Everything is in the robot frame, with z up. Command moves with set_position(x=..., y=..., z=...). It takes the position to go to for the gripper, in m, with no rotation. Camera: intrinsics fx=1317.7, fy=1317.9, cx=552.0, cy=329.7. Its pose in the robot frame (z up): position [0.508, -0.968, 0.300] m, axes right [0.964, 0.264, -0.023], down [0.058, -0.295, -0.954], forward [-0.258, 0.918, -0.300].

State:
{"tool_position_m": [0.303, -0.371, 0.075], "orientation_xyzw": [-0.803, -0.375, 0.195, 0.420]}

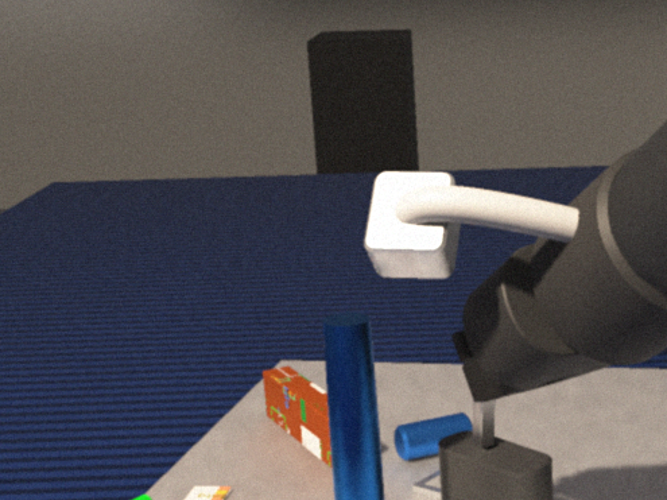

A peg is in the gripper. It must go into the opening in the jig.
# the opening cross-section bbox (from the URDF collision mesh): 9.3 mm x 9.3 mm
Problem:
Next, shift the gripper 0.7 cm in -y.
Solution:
set_position(x=0.303, y=-0.378, z=0.075)
